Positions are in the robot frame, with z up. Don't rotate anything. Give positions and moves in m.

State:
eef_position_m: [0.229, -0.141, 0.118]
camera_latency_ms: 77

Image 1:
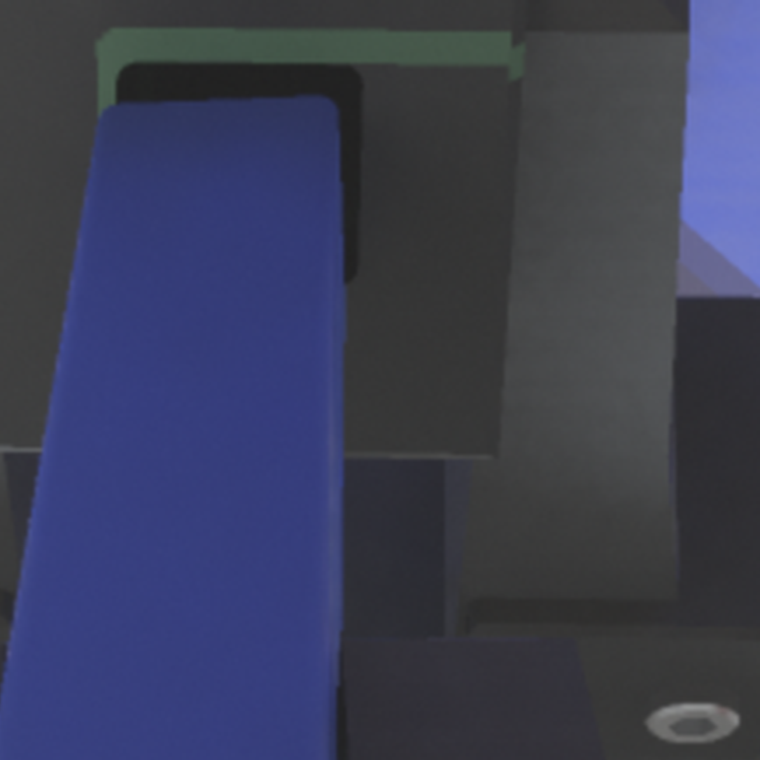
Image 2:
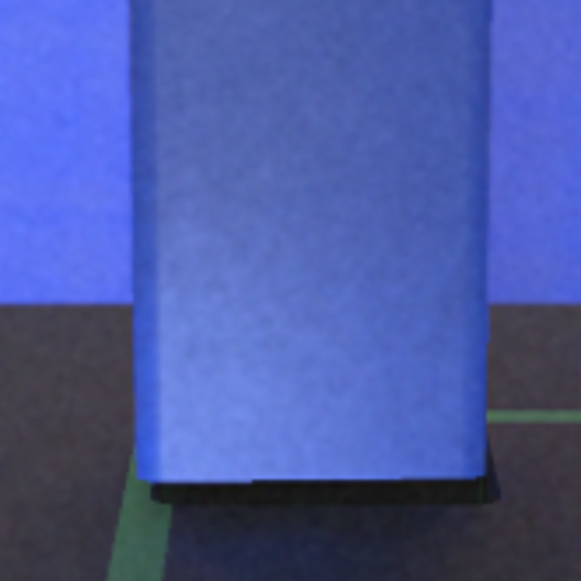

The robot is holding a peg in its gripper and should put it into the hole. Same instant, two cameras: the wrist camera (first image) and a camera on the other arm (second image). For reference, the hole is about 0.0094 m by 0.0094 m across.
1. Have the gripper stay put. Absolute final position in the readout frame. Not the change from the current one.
[0.229, -0.141, 0.118]
